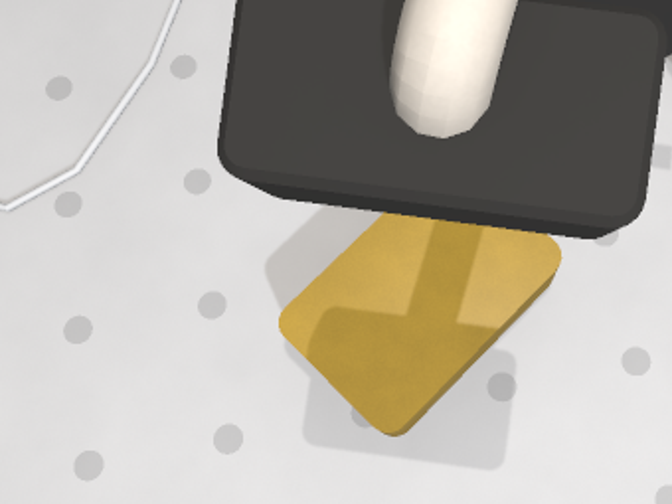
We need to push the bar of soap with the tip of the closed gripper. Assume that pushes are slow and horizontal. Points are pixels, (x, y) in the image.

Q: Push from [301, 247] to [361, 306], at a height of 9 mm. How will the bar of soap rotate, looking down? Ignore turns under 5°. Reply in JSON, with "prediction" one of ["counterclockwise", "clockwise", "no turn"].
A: {"prediction": "counterclockwise"}
